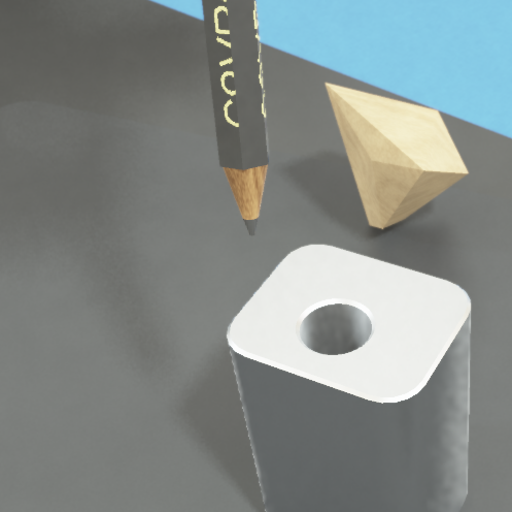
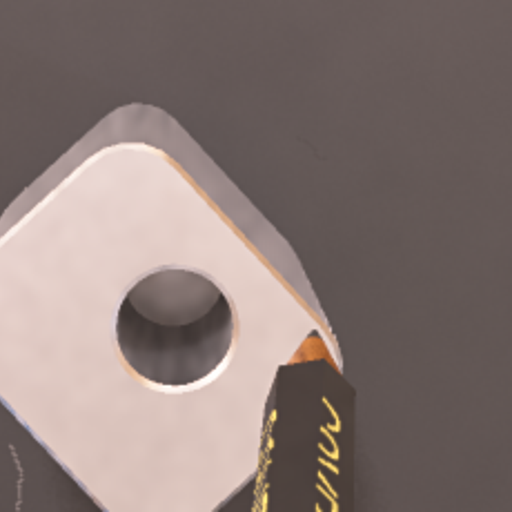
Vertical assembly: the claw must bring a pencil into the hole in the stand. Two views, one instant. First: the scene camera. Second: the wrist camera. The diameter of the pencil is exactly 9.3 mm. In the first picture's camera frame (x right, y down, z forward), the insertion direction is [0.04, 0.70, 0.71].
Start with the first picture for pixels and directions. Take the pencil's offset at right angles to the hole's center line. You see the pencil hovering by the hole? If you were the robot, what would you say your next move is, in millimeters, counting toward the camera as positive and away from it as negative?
-9.7 mm

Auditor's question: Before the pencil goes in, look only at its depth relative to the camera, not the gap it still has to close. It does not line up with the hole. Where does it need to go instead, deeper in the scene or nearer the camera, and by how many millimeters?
Deeper in the scene, 9.7 mm

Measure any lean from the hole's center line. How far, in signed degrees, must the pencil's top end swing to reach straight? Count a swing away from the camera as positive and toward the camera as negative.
-17°

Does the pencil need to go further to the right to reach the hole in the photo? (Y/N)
Y

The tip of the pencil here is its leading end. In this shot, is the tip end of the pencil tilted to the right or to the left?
It's tilted to the left.
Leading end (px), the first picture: (252, 234)
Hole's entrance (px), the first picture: (335, 326)
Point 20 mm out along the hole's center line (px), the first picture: (327, 252)
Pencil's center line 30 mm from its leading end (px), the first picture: (235, 62)
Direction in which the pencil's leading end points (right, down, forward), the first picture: [0.03, 0.88, 0.47]
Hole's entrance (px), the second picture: (174, 328)
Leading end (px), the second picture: (314, 333)
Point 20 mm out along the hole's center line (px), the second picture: (175, 365)
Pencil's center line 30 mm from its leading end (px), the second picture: (303, 491)
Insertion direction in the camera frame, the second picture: [-0.04, -0.02, 1.00]
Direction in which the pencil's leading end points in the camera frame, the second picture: [0.08, -0.29, 0.95]
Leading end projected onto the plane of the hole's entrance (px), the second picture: (290, 275)
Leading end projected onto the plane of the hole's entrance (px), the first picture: (276, 369)

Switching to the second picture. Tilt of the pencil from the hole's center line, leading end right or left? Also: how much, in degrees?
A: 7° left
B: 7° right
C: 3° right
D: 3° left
B

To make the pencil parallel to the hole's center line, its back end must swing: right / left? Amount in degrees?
Right, 7°

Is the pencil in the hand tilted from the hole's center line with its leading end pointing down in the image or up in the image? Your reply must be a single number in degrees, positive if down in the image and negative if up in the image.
-16

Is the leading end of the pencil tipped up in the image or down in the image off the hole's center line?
Up
